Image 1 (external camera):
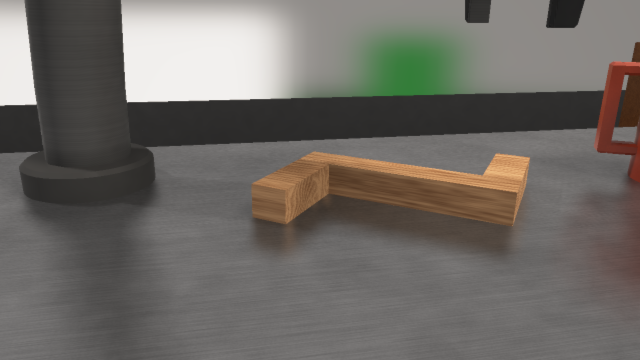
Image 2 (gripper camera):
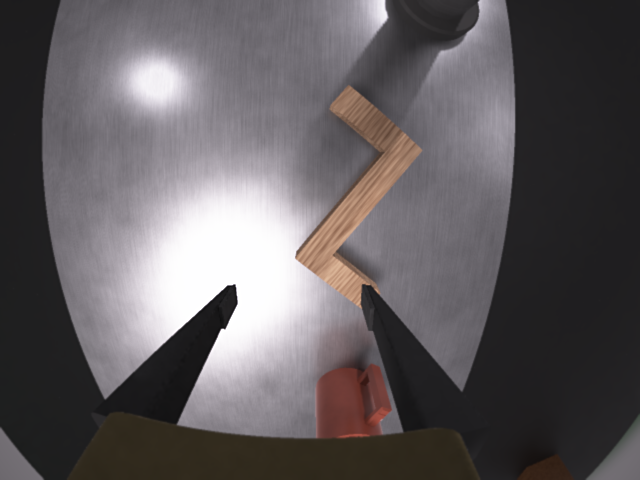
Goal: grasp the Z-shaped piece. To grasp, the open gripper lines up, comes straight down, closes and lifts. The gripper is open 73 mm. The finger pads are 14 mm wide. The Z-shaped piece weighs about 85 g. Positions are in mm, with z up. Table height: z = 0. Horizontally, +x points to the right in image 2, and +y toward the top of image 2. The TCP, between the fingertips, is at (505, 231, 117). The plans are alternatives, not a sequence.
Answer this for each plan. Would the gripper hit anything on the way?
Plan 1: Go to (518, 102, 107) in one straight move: No.
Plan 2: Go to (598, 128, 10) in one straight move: No.
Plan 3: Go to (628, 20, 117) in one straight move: No.
